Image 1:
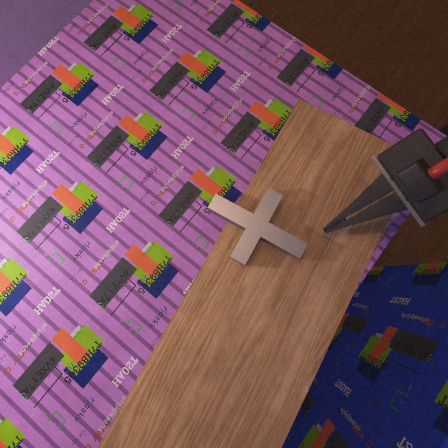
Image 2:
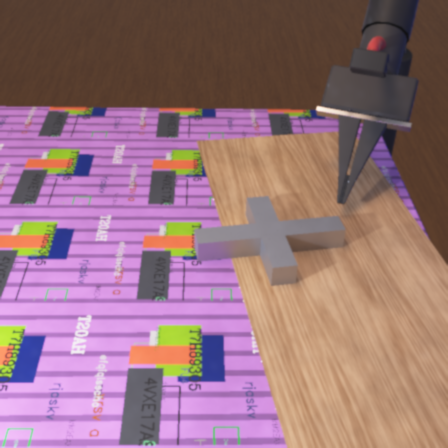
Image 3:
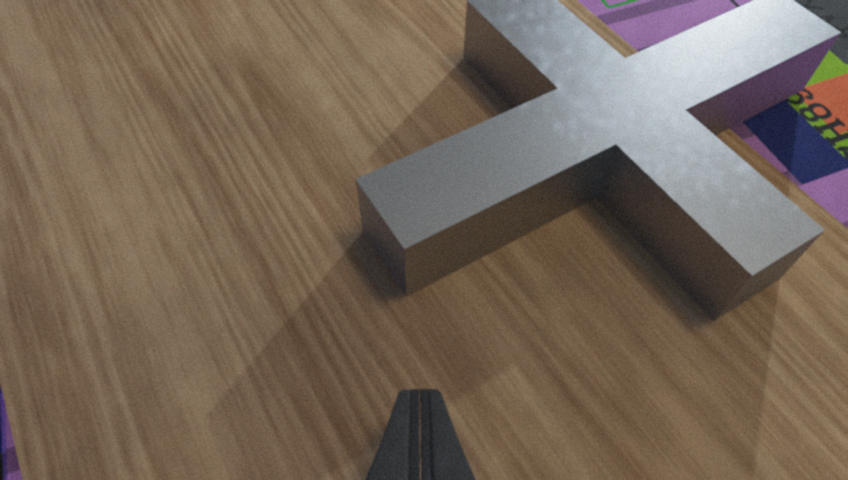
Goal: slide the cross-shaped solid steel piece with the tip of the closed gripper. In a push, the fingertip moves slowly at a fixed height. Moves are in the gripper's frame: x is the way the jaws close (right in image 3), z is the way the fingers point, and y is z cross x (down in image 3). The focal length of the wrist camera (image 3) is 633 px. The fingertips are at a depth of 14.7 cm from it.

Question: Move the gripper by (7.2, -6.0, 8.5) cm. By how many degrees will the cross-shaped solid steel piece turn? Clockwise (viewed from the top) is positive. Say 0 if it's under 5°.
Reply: 0

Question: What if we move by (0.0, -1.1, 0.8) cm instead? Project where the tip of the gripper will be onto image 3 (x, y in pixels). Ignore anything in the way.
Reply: (419, 338)

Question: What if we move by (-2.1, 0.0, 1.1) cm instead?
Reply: (336, 371)

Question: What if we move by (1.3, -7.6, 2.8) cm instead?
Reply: (473, 46)
